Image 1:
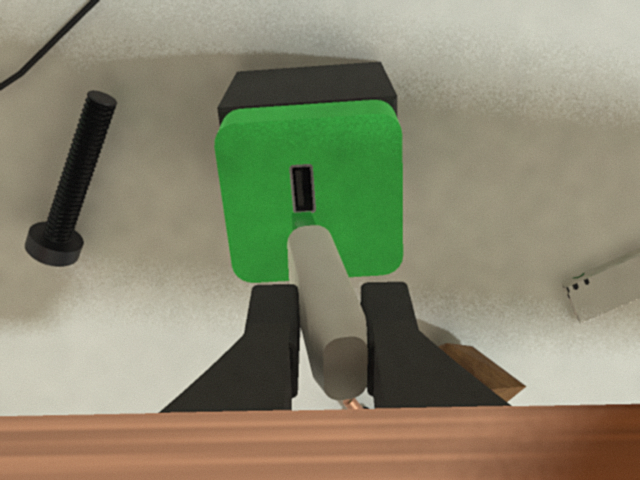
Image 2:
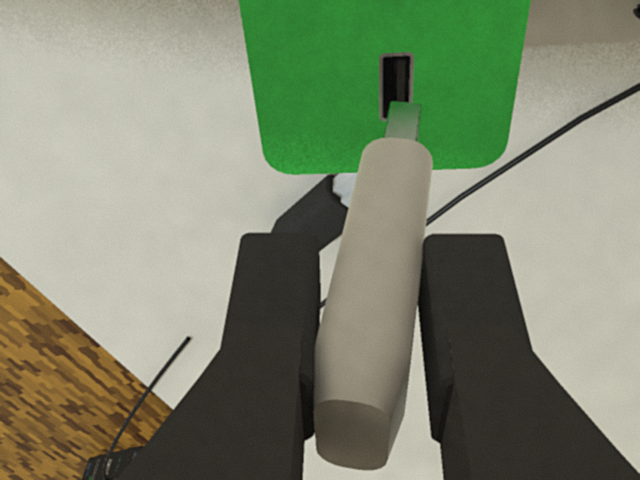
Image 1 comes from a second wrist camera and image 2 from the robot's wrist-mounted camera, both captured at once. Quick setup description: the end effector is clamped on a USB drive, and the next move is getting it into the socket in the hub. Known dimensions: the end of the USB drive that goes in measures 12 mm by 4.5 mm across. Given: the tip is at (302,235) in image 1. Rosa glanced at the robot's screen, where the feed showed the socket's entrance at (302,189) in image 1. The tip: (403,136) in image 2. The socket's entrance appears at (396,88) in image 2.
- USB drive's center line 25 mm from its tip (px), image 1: (319,289)
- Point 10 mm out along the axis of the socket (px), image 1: (302,204)
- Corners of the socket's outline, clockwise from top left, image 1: (291,167), (310,166), (313,210), (295,211)
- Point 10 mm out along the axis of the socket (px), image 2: (399,118)
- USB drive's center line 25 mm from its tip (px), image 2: (383,251)
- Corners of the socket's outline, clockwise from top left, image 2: (382,56), (410,55), (408,117), (382,118)
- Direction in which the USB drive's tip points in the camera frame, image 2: [0.20, -0.69, 0.70]
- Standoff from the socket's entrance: 20.3 mm
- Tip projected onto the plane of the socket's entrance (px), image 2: (396,70)
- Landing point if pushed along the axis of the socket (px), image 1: (303,201)
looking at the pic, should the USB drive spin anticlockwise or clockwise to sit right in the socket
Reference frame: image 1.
anticlockwise
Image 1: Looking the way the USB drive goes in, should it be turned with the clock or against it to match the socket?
Against it
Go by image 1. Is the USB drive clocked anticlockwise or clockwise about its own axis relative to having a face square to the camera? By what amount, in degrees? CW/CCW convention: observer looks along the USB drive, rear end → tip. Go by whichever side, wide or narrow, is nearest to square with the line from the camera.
Clockwise, 14°
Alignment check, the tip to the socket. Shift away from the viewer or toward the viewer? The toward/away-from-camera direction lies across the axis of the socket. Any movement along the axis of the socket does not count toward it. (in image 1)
Toward
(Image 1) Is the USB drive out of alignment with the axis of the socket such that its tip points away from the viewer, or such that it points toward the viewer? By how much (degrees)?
Away, 1°
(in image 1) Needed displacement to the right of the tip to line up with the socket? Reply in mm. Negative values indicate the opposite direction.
-0.4
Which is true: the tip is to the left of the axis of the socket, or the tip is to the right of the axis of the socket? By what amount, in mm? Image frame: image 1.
Right, 0.4 mm
